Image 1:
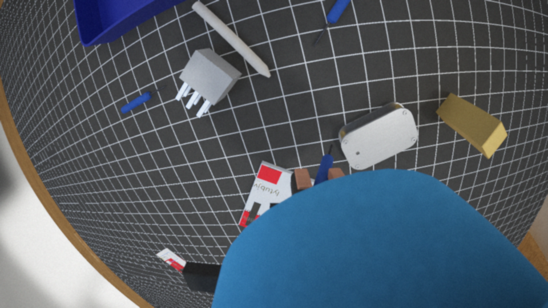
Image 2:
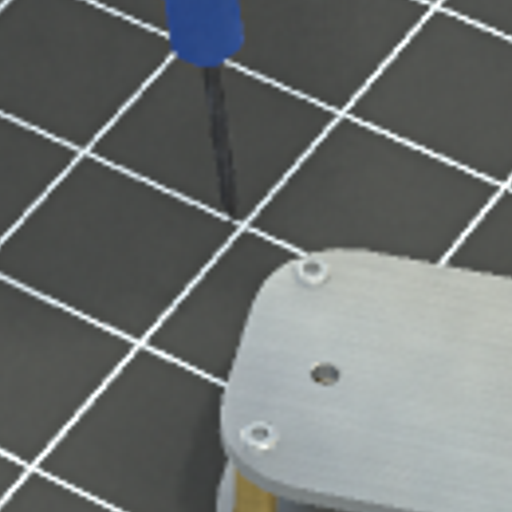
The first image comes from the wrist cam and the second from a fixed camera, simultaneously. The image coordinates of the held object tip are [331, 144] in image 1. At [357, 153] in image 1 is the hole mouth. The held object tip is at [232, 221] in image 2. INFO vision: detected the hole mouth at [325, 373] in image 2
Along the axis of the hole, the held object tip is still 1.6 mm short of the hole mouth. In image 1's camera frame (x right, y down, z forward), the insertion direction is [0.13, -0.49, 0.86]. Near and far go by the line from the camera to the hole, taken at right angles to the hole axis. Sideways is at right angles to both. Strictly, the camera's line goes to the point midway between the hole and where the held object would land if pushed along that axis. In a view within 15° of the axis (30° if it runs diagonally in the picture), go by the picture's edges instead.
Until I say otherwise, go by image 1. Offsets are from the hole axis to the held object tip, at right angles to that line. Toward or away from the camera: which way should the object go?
Away from the camera

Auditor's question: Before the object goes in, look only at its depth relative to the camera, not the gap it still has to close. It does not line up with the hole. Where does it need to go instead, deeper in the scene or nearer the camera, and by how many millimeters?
Deeper in the scene, 16.6 mm

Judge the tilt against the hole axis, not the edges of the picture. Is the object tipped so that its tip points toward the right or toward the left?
Its tip points toward the right.

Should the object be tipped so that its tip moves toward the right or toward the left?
Its tip should move toward the left.

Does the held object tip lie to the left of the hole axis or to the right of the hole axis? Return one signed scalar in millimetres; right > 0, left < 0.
-18.1

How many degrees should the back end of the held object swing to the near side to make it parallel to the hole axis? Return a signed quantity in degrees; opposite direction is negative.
-5

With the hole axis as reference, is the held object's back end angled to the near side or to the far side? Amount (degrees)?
5° to the near side
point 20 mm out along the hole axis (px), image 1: [362, 166]
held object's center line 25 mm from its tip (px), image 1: [327, 159]
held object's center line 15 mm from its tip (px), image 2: [217, 117]
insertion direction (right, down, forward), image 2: [0.03, 0.64, 0.77]
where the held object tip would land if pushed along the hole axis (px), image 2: [232, 231]
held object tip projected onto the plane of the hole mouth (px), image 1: [331, 143]
